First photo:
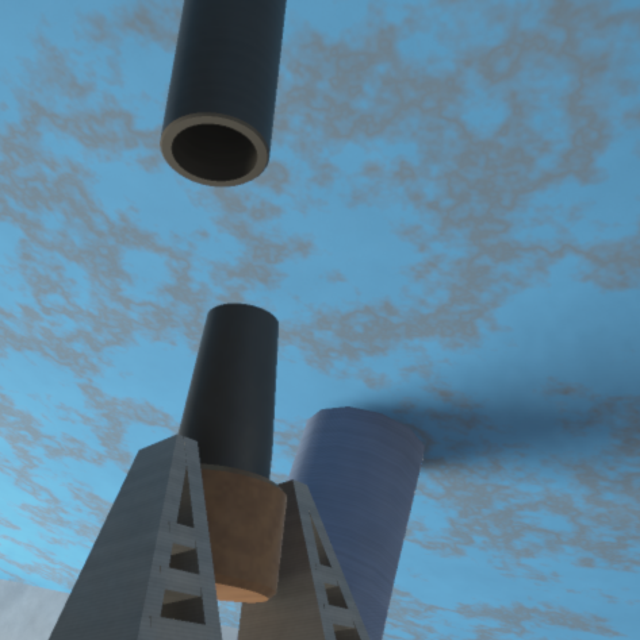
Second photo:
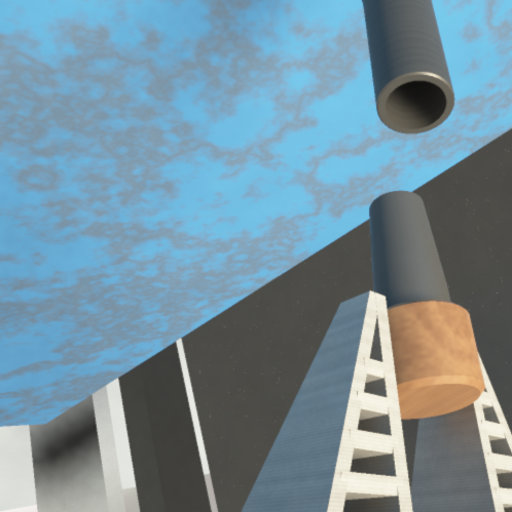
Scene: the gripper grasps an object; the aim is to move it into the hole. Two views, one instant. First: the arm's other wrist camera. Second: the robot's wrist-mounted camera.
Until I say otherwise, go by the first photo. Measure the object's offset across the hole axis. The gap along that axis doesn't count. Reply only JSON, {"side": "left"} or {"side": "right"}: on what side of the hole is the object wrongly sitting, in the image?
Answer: {"side": "right"}

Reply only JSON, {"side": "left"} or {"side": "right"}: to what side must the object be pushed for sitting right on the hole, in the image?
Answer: {"side": "left"}

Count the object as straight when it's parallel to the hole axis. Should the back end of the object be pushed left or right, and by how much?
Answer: Right, 2°

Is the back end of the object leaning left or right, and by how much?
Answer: Left, 2°

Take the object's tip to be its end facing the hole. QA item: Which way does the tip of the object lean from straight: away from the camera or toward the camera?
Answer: The tip leans 2° away from the camera.

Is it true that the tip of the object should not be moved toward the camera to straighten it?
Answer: No

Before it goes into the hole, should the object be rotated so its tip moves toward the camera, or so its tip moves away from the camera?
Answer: It should be rotated so its tip moves toward the camera.
